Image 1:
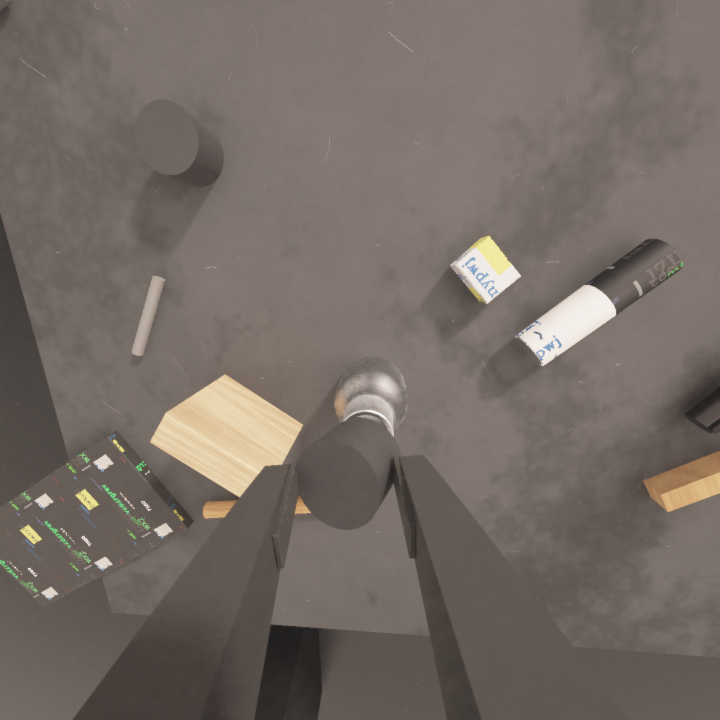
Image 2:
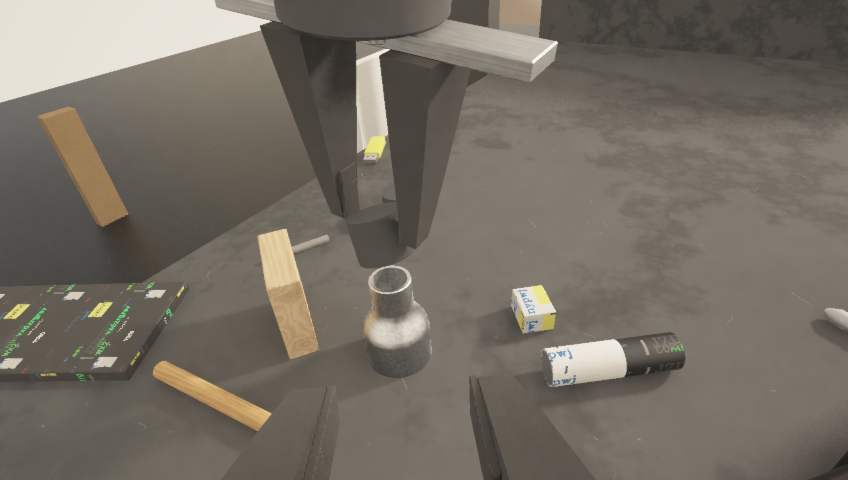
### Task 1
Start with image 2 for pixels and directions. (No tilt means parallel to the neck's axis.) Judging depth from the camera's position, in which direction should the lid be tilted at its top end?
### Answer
Toward the camera's position

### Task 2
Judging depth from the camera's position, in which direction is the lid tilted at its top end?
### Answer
Away from the camera's position

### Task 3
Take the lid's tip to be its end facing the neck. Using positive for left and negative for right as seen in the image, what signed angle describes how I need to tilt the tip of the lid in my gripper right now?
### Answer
9°

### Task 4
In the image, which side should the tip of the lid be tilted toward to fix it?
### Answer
Left

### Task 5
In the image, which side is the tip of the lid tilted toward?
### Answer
Right
